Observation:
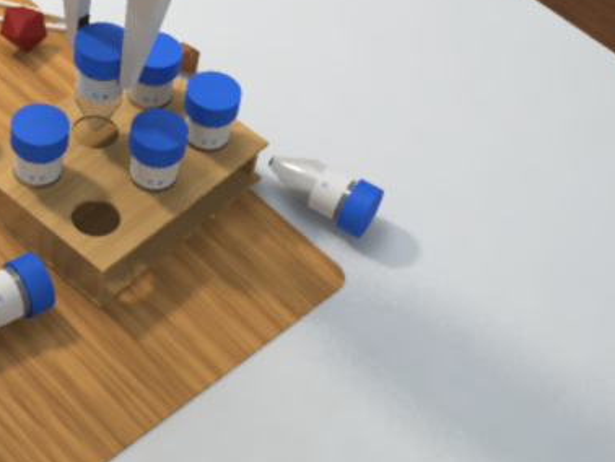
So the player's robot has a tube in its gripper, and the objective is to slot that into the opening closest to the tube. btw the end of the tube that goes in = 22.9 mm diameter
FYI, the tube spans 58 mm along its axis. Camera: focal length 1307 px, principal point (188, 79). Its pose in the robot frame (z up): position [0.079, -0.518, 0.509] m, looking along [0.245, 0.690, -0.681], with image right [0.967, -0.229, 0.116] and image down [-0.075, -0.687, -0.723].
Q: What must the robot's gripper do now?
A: It's lined up and straight, so guide it straight in.

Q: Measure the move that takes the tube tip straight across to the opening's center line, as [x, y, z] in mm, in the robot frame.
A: [0.1, -0.1, 0.0]

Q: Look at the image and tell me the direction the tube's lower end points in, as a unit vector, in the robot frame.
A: [0.00, 0.00, -1.00]

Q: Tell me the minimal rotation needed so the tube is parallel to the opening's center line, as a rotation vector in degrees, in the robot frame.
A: [0, 0, 0]
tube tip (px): (95, 127)
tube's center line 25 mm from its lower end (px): (99, 91)
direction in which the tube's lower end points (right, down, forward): [-0.12, 0.72, 0.68]
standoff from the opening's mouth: 3 mm
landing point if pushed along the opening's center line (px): (95, 131)
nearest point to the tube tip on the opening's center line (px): (95, 127)
